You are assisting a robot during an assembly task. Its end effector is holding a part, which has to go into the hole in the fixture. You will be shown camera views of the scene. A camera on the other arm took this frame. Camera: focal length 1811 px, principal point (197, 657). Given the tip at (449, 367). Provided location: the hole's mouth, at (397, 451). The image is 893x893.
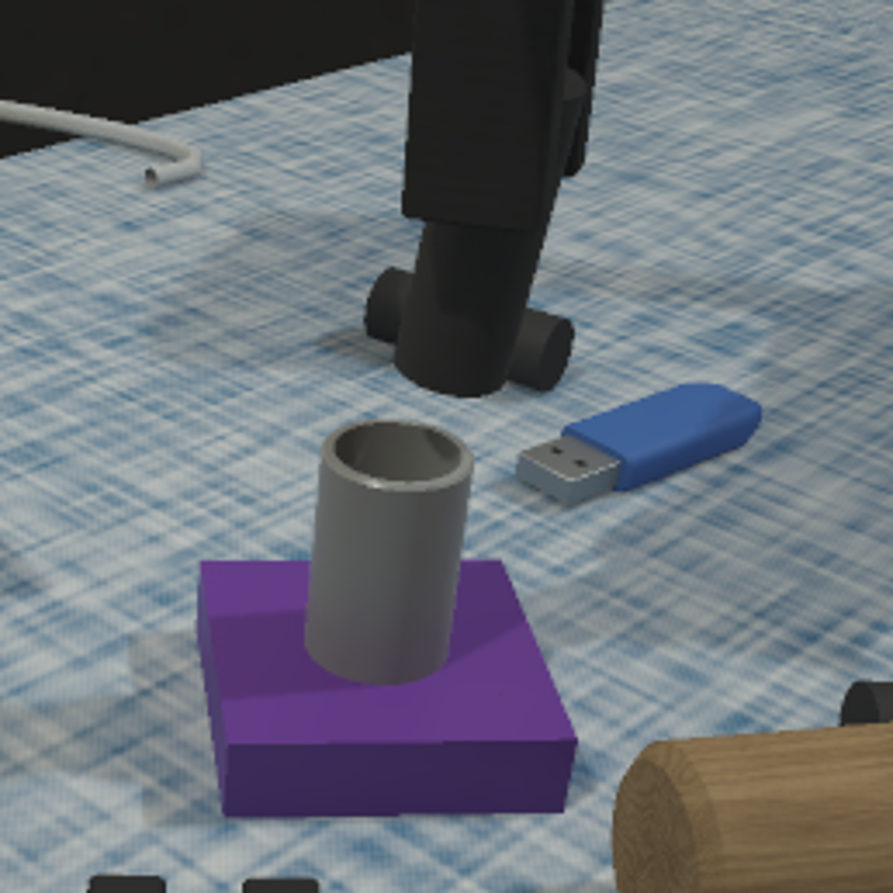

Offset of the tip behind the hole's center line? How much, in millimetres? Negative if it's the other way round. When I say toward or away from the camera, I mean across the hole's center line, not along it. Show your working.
Tip at (449, 367), hole at (397, 451)
Gap along the axis ≈ 9.9 mm
Pushed straight in, it lands at (440, 441)
Its miss has a component of 14.0 px away from the viewer
Scale that way ≈ 3.69 px/mm
Offset = 14.0 / 3.69 = 3.8 mm
=> 3.8
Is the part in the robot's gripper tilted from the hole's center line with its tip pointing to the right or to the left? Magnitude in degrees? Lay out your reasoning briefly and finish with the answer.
Tip at (449, 367)
10 mm back along its center line: (468, 293)
If it were straight, that would be at (459, 289)
The difference has a component of 9.3 px to the right
At about 8.63 px/mm, that's 9.3 / 8.63 = 1.1 mm
Its back end leans asin(1.1 / 10) = 6° that way, so its tip points to the left
=> 6° left
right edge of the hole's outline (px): (462, 458)
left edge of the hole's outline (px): (334, 444)
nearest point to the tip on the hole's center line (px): (406, 376)
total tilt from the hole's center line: 8°
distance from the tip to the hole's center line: 6.2 mm
